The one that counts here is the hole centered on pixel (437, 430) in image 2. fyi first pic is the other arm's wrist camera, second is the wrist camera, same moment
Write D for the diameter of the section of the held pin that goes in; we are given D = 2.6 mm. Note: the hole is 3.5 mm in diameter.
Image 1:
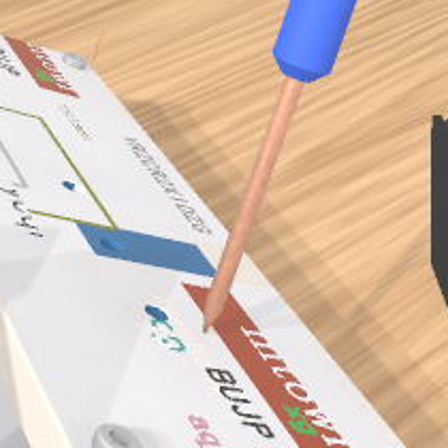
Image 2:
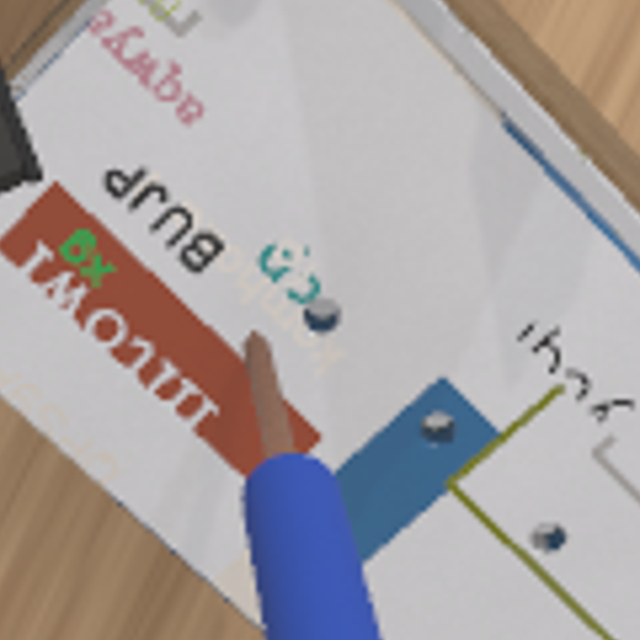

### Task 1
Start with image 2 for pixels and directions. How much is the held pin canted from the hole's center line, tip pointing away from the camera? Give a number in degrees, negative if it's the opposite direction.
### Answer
-1
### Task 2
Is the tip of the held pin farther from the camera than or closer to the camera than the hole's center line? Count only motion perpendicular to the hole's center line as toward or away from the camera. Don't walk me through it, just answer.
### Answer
closer
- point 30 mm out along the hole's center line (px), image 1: [201, 61]
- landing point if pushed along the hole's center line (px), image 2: [253, 332]
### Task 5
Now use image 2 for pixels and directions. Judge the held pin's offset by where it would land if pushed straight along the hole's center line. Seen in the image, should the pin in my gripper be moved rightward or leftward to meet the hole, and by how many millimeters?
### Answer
Rightward, 18.2 mm
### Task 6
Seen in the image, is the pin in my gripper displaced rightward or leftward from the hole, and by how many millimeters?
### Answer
Leftward, 18.2 mm
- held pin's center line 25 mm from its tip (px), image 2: [276, 433]
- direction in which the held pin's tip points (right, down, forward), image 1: [-0.33, 0.94, 0.09]
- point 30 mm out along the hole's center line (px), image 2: [450, 563]
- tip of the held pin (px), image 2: [253, 332]
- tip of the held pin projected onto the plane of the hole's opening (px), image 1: [203, 334]
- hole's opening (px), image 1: [111, 244]
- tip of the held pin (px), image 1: [204, 332]
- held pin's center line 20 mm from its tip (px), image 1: [254, 194]
